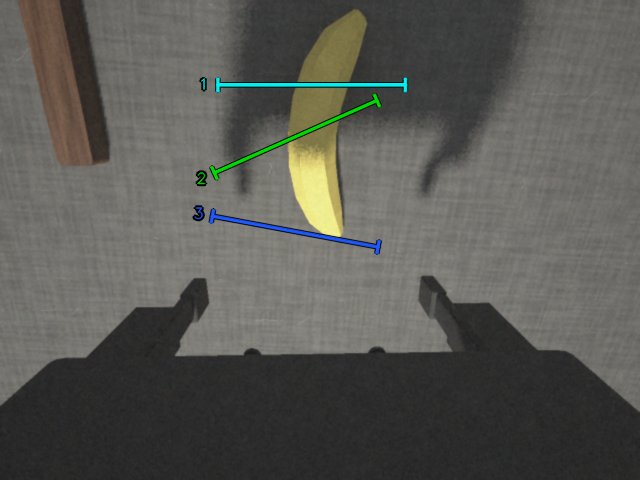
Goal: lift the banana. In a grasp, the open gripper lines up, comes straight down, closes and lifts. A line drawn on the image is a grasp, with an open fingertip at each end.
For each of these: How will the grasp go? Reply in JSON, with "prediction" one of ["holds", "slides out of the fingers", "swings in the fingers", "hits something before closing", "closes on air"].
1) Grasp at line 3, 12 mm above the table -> {"prediction": "slides out of the fingers"}
